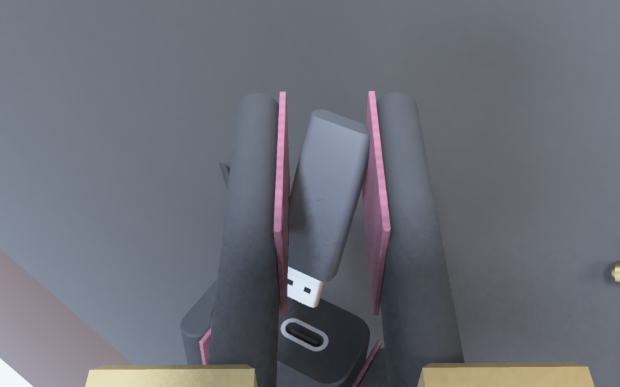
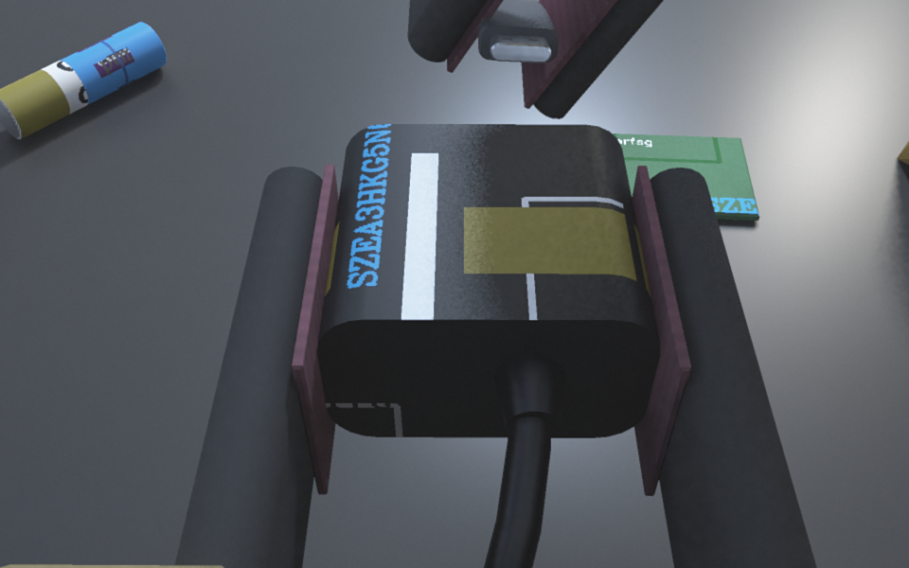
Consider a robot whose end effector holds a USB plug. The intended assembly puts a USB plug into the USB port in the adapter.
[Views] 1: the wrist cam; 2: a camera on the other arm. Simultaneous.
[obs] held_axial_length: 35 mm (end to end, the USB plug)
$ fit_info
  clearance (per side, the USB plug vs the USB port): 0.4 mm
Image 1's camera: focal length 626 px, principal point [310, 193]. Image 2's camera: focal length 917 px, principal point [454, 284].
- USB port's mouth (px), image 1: [304, 334]
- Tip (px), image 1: [297, 297]
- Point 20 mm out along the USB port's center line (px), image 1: [307, 276]
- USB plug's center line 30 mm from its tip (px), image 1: [335, 152]
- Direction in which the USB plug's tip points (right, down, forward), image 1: [-0.22, 0.88, 0.42]
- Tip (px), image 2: [520, 53]
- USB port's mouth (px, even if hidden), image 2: [517, 179]
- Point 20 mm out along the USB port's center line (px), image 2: [511, 88]
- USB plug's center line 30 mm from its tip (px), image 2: [512, 19]
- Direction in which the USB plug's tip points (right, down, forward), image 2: [-0.02, 0.42, -0.91]
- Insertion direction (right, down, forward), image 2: [-0.01, 0.72, -0.70]
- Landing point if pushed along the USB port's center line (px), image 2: [528, 144]
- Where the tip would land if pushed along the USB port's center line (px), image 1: [295, 355]
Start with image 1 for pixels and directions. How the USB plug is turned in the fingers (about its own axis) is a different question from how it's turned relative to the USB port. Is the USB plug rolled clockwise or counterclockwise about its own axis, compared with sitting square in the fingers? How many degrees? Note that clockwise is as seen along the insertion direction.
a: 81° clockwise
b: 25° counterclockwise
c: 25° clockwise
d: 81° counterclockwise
c
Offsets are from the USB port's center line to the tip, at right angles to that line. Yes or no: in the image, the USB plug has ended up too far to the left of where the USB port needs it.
Yes
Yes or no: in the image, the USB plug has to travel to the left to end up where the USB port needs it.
No
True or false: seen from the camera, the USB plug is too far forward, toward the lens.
True
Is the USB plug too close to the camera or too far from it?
Too close
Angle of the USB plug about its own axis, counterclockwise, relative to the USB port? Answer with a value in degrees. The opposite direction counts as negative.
2
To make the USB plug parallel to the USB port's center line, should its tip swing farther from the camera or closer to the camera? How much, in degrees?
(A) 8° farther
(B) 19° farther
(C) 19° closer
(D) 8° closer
B
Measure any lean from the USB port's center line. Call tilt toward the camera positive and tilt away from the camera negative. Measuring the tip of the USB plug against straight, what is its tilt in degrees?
+19°
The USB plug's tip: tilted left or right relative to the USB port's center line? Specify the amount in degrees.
Left, 10°
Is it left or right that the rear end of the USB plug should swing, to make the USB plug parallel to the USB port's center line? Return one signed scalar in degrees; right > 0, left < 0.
-10
